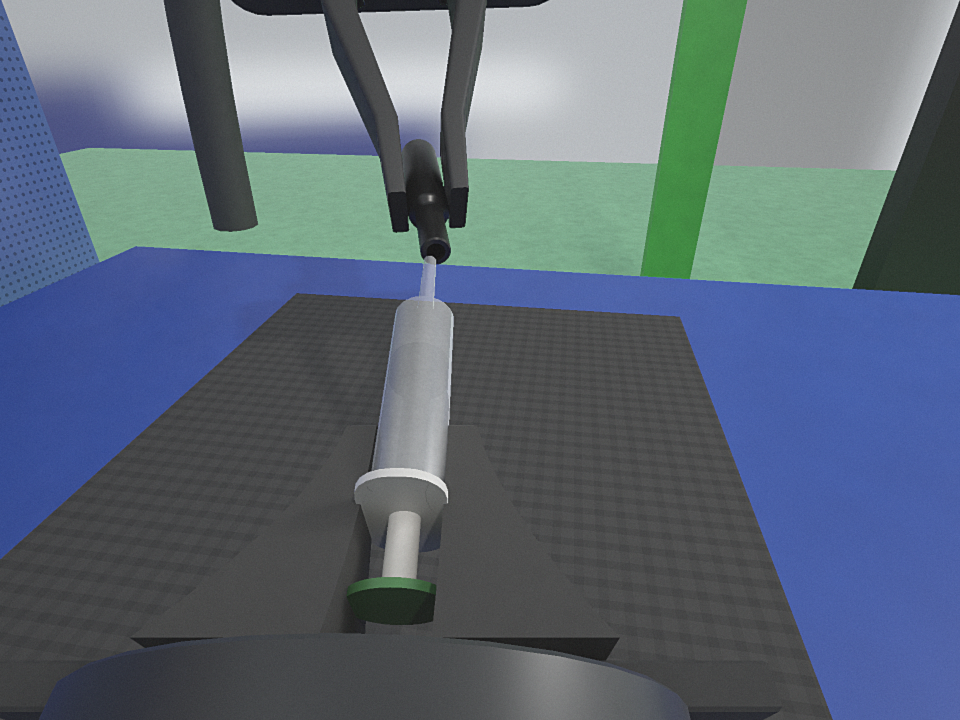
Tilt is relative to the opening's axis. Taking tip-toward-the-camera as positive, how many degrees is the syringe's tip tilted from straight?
5 degrees
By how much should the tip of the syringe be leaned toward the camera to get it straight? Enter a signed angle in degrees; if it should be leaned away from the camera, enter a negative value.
-5°
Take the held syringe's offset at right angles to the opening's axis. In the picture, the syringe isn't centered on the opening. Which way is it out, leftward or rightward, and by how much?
Leftward, 1.9 mm
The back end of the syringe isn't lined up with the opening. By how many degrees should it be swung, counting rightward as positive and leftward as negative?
+9°
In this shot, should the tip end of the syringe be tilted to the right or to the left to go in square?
It should be tilted to the left.
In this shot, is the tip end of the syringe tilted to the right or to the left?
It's tilted to the right.
